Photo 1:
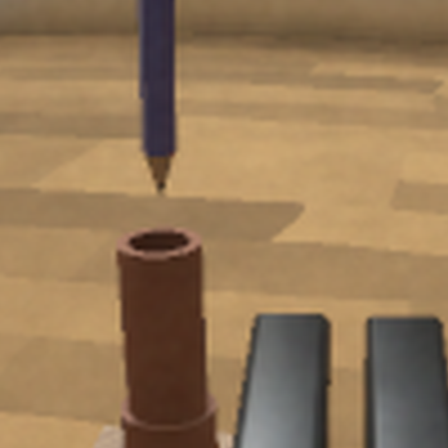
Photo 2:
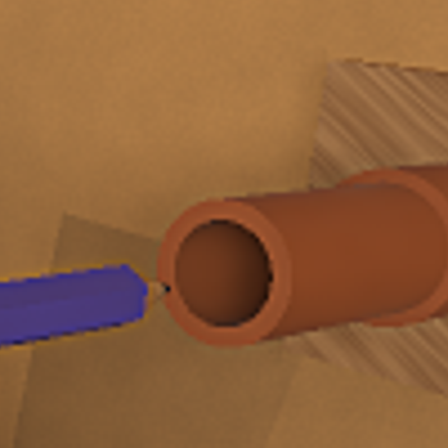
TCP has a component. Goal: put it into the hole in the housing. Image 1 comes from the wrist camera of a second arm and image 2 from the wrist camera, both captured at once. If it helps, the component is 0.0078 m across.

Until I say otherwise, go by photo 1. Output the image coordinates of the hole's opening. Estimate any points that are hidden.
(159, 241)
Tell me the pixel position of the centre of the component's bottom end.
(160, 194)
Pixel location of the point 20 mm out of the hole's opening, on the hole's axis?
(155, 155)
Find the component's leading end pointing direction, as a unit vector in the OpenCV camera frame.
[-0.03, 0.91, 0.41]
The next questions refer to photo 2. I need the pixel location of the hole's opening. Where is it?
(222, 273)
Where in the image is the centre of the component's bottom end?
(167, 288)
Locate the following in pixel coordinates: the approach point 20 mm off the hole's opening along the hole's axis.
(130, 288)
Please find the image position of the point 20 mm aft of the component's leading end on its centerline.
(68, 304)
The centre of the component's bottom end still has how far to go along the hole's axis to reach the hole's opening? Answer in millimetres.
11.3 mm
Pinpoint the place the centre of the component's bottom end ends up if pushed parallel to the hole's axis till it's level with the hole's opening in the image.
(218, 280)
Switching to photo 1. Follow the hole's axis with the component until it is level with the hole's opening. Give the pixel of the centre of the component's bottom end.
(162, 242)
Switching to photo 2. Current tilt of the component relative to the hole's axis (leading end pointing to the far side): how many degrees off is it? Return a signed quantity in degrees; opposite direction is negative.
0
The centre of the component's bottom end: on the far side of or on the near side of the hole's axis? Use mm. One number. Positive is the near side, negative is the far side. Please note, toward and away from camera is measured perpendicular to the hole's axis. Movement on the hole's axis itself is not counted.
-0.7
